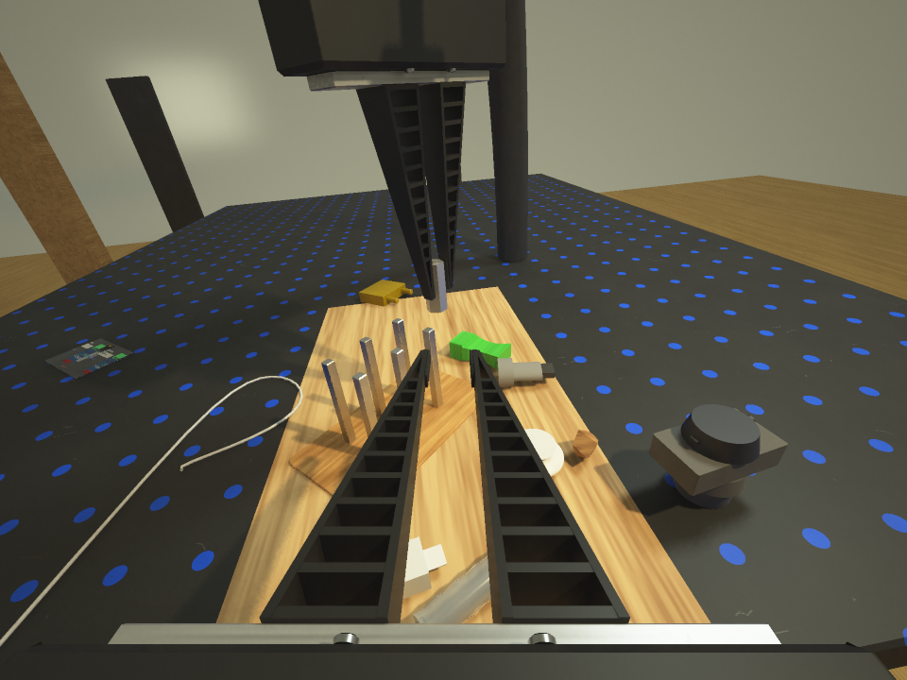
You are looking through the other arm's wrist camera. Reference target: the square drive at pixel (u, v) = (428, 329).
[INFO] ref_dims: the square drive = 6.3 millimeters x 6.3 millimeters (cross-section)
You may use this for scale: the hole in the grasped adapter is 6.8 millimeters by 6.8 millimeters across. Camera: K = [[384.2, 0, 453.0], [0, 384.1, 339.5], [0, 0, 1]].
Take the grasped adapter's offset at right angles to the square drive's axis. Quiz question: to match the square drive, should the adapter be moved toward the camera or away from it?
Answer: Toward it

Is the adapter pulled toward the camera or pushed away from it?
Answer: pushed

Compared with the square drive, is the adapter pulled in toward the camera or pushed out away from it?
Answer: Pushed out

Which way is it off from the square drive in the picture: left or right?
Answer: Right

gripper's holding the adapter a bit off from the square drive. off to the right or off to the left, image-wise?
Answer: to the right

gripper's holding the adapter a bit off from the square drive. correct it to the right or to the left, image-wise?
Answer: to the left
